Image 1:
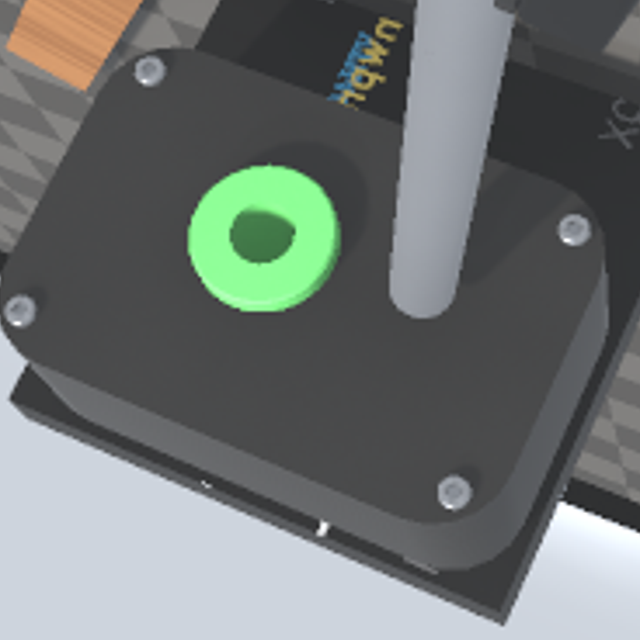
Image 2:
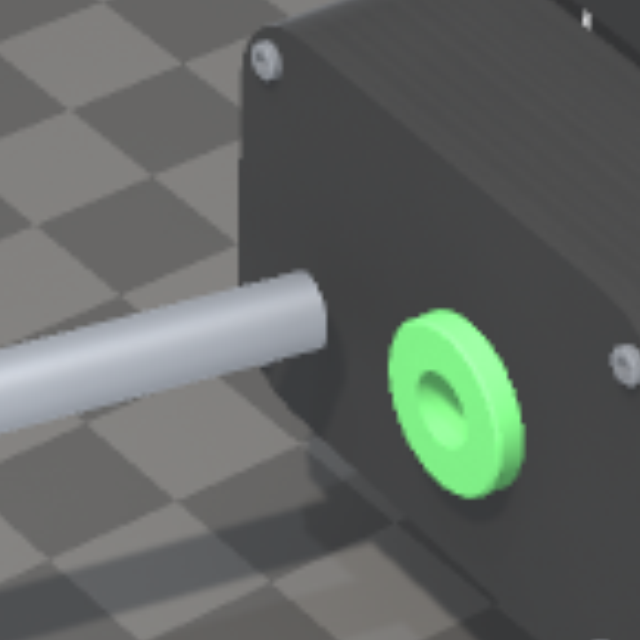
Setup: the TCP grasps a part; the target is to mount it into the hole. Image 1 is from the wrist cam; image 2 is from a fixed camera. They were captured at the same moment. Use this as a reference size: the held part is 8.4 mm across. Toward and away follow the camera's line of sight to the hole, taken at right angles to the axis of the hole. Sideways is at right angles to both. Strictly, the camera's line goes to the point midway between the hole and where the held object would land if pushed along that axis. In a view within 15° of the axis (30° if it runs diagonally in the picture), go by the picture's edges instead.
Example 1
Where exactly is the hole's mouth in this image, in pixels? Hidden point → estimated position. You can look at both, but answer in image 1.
(262, 232)
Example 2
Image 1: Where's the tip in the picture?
(422, 286)
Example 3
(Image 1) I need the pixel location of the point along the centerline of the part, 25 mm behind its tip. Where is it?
(431, 224)
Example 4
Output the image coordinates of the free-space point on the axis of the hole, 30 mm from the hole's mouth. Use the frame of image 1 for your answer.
(216, 137)
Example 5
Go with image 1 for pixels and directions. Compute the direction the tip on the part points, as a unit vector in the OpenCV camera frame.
[-0.01, 0.29, 0.96]
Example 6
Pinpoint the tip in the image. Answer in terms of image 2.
(310, 309)
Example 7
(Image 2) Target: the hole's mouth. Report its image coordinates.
(441, 410)
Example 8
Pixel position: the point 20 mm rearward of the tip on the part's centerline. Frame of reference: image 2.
(136, 355)
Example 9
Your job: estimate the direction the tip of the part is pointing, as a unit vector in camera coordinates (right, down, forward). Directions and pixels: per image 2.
[0.91, -0.26, 0.32]
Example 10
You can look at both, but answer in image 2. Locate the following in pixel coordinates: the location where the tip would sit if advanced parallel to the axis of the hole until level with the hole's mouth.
(317, 307)
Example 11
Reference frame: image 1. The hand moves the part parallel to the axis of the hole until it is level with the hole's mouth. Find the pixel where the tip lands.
(422, 288)
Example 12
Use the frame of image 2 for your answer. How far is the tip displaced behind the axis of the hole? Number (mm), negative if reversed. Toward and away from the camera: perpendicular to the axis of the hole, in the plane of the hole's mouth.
+17.0
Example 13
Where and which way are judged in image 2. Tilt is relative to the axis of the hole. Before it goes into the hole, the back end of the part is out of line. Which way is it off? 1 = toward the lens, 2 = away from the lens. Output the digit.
2
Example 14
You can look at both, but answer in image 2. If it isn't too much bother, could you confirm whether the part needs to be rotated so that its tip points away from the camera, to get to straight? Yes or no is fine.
Yes
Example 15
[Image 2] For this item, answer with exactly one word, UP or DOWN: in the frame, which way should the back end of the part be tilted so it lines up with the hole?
DOWN
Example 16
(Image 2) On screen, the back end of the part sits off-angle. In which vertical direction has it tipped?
Up
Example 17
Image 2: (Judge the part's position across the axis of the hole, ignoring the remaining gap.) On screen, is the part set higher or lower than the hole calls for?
higher
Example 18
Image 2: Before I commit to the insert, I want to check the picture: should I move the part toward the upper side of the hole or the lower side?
Move it toward the lower side in the picture.
